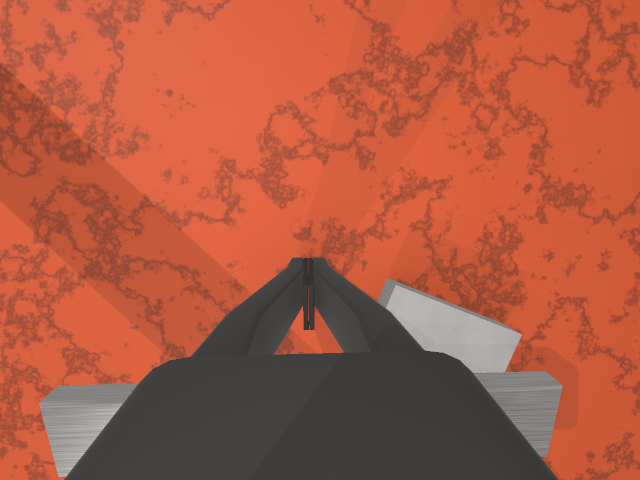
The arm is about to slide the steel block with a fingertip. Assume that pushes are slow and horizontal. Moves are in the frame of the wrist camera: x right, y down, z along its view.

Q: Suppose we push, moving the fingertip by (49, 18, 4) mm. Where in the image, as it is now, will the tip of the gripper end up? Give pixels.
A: (397, 307)

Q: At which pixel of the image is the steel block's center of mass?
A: (441, 328)

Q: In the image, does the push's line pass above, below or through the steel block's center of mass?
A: Through it

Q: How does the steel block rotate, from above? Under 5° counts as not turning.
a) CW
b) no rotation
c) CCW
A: b
